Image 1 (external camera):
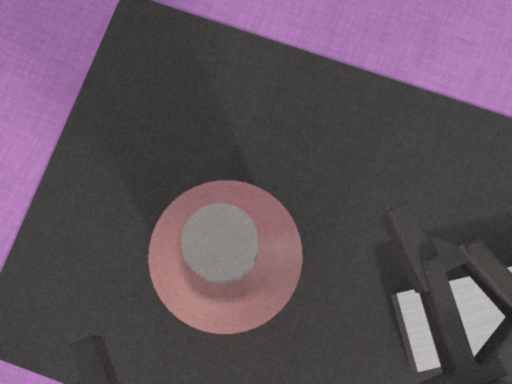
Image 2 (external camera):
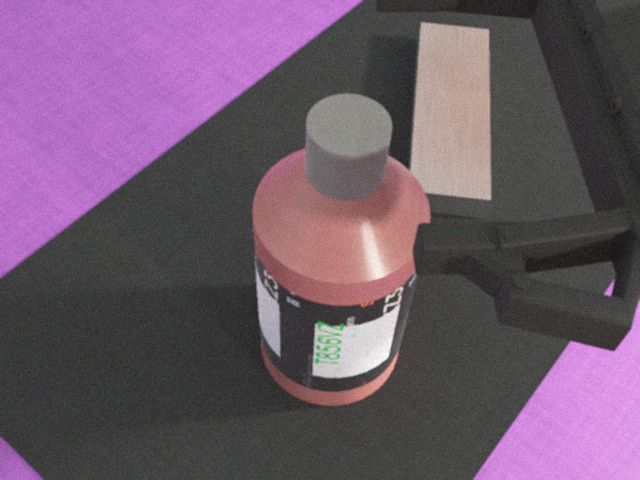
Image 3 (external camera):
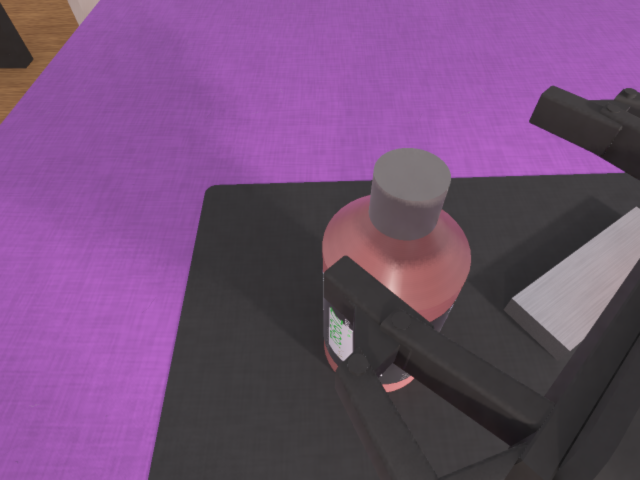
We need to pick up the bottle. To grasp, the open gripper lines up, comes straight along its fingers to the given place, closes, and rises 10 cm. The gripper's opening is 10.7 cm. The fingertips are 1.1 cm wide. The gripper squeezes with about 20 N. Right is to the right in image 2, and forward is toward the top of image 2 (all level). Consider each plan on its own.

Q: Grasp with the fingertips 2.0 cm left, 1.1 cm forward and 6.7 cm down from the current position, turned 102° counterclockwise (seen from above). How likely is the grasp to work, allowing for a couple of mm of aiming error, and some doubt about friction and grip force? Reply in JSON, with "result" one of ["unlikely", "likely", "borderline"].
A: {"result": "borderline"}

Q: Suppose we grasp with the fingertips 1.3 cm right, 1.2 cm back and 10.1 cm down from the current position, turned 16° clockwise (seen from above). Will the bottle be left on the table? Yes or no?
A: Yes

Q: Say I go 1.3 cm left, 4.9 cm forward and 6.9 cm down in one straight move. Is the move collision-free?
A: No

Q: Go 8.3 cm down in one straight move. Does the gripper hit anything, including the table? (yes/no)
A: no
